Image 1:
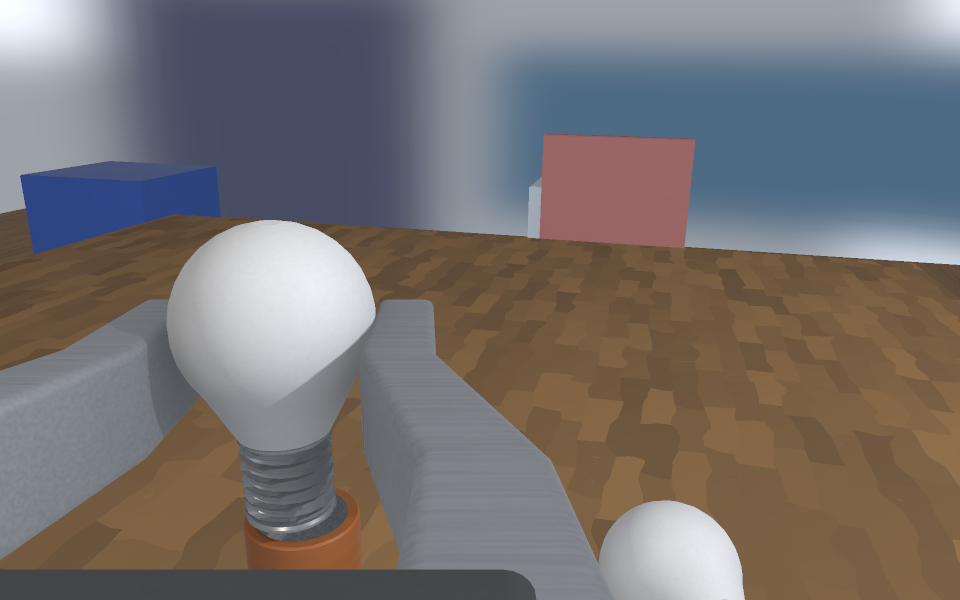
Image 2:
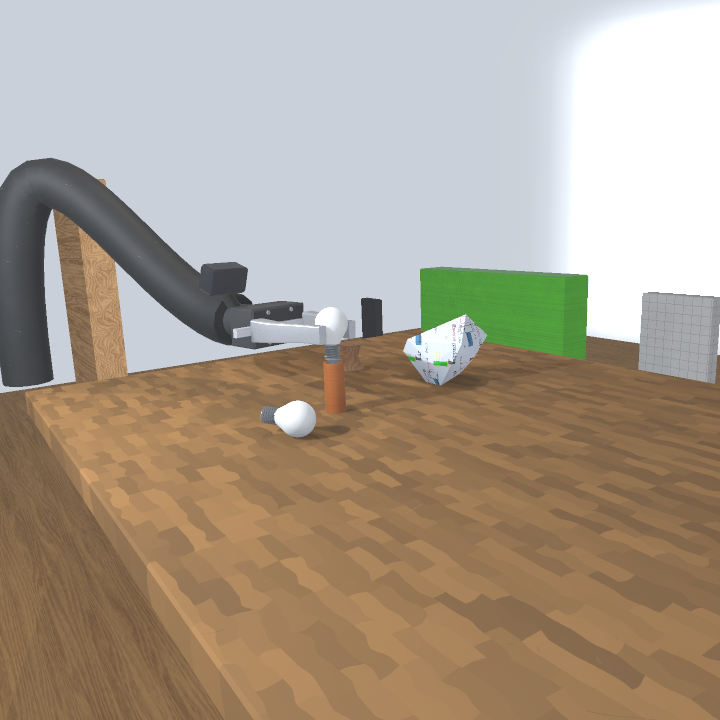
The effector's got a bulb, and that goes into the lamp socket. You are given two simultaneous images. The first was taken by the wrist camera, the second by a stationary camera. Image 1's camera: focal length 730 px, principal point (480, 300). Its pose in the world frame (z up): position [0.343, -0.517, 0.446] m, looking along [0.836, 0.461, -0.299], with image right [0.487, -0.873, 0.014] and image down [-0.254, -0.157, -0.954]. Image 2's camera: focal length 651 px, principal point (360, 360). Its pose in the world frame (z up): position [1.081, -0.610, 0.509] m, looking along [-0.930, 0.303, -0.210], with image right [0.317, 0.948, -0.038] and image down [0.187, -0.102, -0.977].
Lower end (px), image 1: (291, 509)
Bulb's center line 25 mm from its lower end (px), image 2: (331, 335)
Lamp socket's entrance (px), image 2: (333, 361)
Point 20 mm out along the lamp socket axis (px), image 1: (296, 420)
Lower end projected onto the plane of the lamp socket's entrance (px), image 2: (332, 361)
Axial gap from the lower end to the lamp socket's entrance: 3 mm
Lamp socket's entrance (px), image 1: (302, 513)
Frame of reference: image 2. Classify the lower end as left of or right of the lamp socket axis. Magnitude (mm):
Left, 1 mm
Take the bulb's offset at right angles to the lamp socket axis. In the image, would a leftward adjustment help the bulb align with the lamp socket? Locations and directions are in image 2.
No
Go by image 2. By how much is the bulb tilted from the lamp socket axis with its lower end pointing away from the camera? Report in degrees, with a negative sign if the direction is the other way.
0
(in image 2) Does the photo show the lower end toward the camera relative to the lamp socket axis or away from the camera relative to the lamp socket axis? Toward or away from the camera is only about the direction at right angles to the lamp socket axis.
Away
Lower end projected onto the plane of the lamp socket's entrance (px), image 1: (292, 521)
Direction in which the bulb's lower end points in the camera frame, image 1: [0.00, 0.95, 0.30]
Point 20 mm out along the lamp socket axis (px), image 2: (332, 343)
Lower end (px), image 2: (332, 358)
